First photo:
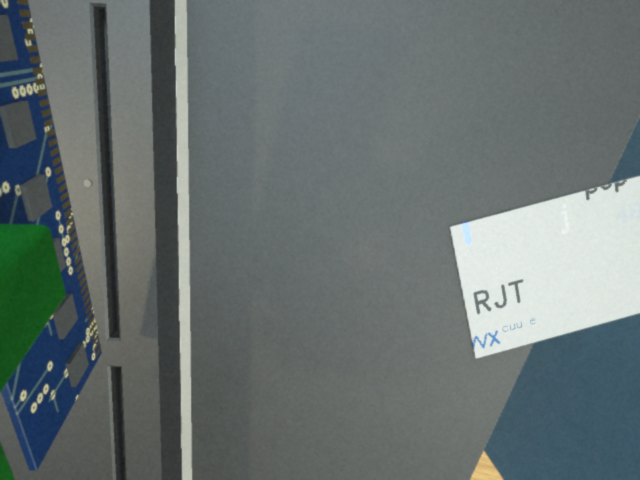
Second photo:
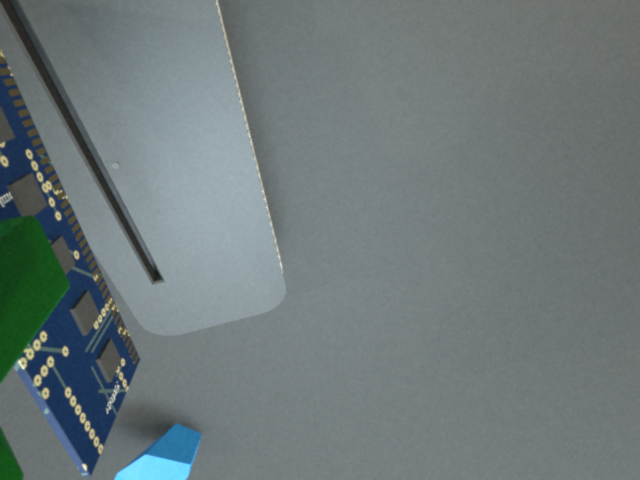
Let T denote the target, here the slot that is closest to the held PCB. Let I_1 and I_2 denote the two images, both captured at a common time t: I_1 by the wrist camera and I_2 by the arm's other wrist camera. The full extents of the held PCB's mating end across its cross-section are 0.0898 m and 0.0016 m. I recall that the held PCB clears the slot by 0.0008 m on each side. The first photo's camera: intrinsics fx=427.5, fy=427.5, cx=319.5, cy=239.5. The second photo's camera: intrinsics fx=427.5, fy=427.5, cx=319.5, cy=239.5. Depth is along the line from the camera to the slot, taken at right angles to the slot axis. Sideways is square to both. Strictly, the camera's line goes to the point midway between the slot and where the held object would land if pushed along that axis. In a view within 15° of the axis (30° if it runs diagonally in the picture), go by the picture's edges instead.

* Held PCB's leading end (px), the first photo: (66, 197)
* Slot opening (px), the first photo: (106, 184)
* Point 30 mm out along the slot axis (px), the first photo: (34, 192)
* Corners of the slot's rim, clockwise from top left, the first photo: (92, 8), (104, 9), (118, 336), (107, 335)
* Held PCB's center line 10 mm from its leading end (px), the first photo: (44, 214)
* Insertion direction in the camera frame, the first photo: [0.01, -0.18, 0.98]
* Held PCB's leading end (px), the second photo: (71, 212)
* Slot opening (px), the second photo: (97, 169)
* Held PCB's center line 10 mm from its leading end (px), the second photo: (50, 230)
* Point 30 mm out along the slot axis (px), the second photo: (75, 237)
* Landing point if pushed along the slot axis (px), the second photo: (87, 165)
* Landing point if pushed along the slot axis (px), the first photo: (112, 190)
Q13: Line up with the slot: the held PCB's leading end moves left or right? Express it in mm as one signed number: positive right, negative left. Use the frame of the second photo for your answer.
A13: 2.4
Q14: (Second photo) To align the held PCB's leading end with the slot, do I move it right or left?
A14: Right
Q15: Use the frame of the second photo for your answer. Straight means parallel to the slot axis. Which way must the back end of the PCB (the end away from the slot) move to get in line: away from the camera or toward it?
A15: Away from the camera
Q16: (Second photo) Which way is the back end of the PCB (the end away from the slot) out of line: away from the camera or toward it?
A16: Toward it
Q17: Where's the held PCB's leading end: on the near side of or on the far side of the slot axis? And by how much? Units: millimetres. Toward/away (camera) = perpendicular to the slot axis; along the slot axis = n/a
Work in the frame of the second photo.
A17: Near side, 0.3 mm
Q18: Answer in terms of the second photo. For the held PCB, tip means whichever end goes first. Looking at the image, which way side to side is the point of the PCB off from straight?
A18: Right
